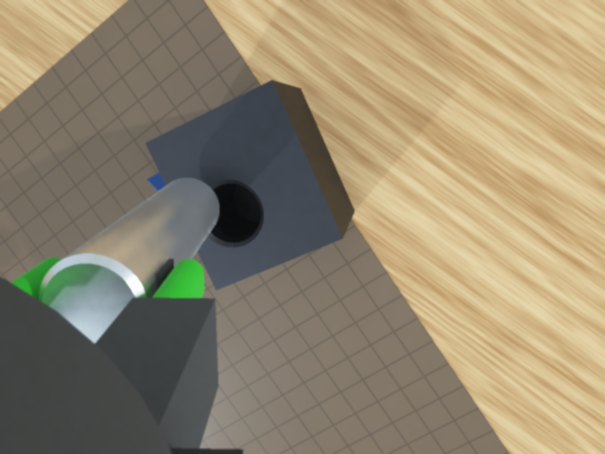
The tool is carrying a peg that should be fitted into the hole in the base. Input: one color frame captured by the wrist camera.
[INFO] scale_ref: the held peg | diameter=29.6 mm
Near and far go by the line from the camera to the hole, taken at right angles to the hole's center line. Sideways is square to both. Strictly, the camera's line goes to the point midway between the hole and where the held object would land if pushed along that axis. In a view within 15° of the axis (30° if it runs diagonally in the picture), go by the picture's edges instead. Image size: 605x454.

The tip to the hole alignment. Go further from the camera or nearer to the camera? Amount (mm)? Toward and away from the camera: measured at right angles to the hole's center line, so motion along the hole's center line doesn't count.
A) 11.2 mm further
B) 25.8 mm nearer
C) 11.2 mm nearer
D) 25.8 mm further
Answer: C

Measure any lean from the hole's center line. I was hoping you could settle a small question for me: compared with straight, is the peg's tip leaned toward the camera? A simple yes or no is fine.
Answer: No

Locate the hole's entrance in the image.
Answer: [230, 214]

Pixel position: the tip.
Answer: [189, 207]

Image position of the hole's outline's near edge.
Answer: [256, 201]

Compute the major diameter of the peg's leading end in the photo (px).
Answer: 54

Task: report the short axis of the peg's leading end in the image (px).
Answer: 50

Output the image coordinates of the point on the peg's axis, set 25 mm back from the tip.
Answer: [177, 219]

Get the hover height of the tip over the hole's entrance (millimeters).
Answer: 15.9

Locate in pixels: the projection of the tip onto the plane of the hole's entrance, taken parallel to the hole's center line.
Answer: [201, 202]

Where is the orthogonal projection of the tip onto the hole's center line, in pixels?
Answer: [220, 219]

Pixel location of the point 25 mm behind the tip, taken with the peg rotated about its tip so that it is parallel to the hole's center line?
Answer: [168, 216]
